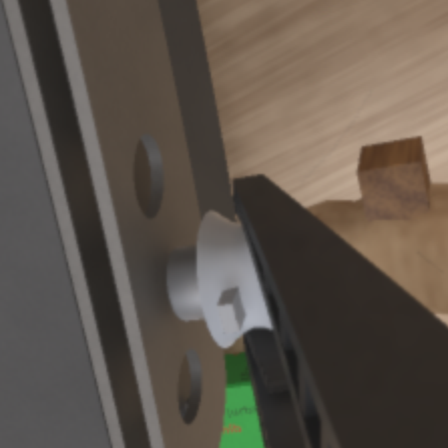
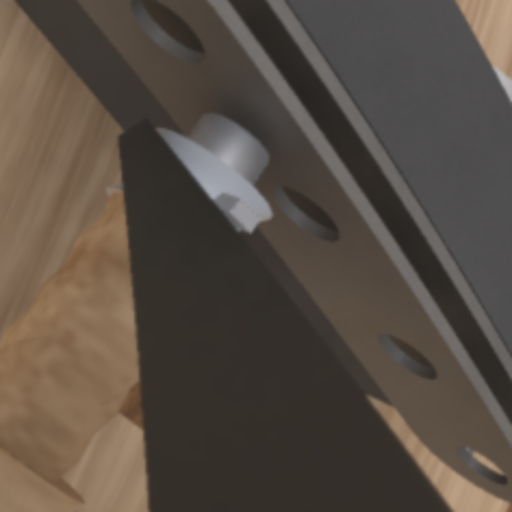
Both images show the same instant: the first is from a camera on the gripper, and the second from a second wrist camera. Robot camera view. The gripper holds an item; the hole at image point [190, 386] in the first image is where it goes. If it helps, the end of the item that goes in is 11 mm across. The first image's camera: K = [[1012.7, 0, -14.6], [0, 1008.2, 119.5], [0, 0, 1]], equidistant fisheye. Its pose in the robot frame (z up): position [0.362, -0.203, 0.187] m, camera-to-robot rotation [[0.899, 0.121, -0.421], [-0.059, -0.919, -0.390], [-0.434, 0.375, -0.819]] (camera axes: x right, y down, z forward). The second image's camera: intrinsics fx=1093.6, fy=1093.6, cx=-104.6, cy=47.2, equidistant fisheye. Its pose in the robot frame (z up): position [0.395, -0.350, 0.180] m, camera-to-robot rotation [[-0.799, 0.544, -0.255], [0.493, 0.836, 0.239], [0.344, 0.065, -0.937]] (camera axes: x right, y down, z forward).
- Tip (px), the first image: x=179, y=284
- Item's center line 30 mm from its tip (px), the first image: x=379, y=258
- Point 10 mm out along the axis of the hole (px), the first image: x=251, y=388
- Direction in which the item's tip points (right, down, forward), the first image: [-0.85, 0.17, 0.49]
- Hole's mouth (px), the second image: x=167, y=30
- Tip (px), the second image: x=237, y=136
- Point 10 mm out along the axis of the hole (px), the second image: x=118, y=86
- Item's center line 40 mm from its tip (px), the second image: x=56, y=378
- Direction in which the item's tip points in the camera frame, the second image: [0.62, -0.77, 0.14]
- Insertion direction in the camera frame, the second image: [0.68, -0.70, 0.20]
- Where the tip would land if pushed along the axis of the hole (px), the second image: x=242, y=129
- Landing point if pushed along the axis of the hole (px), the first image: x=171, y=284
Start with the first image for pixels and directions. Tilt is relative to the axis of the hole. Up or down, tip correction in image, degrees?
Up 6°
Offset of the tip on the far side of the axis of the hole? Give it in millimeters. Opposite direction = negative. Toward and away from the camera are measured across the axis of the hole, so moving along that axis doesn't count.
-10.3
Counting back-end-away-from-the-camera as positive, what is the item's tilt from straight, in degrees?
-2 degrees
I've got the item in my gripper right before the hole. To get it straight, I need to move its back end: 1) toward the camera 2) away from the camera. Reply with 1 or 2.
2
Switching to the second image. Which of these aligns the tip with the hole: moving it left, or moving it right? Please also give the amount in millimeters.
Left, 16.0 mm
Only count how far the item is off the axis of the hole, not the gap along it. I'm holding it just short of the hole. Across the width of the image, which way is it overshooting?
To the right.
